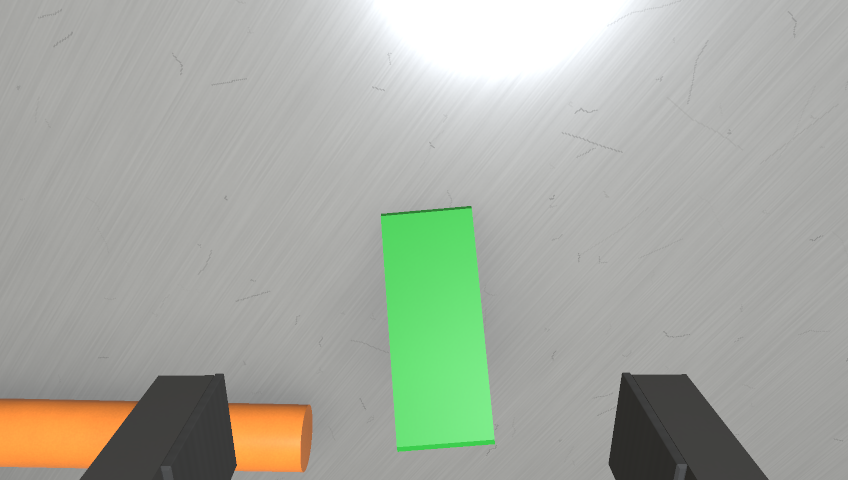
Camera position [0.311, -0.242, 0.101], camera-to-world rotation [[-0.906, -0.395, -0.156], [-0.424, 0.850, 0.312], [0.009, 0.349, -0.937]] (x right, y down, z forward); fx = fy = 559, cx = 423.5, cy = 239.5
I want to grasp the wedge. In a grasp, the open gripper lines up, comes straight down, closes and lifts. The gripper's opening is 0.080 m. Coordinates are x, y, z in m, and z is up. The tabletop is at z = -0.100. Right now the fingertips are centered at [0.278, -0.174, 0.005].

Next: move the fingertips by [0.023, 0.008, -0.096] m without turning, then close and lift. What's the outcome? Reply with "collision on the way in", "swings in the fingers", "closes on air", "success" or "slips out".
collision on the way in
